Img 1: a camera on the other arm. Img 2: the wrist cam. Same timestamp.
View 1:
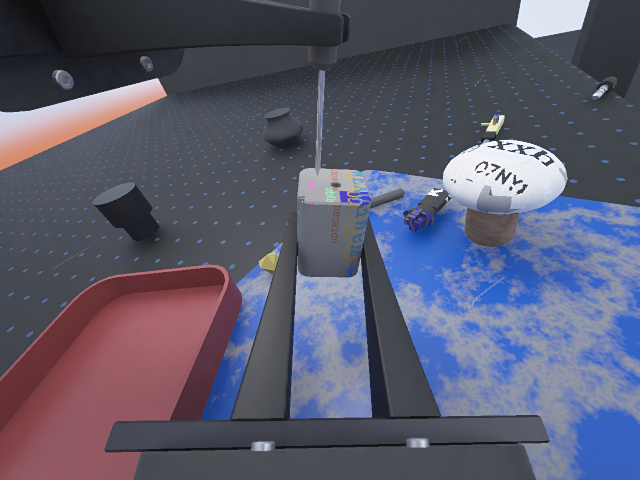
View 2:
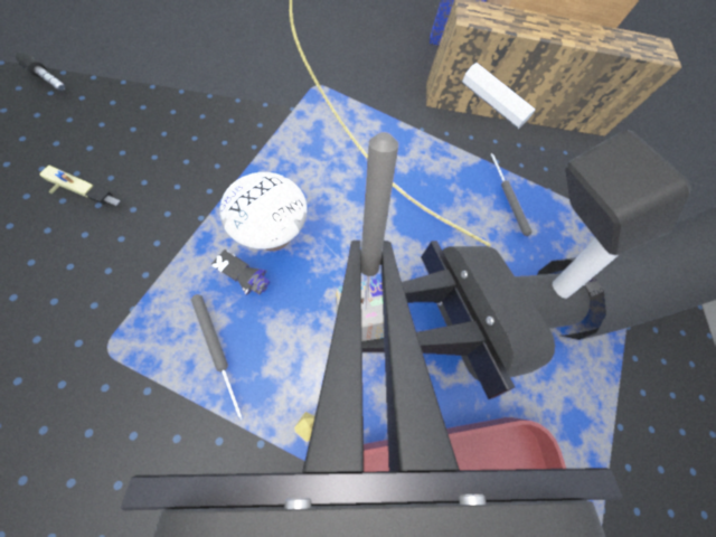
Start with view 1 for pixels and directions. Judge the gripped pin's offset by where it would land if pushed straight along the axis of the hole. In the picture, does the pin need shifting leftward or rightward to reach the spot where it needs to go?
It needs shifting rightward.

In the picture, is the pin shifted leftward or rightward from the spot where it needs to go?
It's shifted leftward.

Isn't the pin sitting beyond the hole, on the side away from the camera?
Yes
